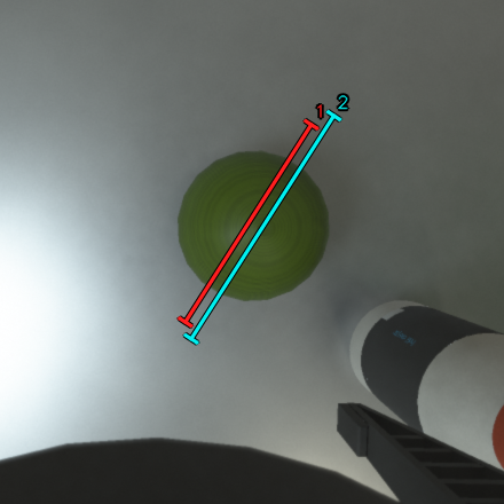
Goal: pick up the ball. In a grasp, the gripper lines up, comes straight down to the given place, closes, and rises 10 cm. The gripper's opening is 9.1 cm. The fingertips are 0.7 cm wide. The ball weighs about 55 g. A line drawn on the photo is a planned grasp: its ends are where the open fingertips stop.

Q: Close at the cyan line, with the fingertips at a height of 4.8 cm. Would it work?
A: No.
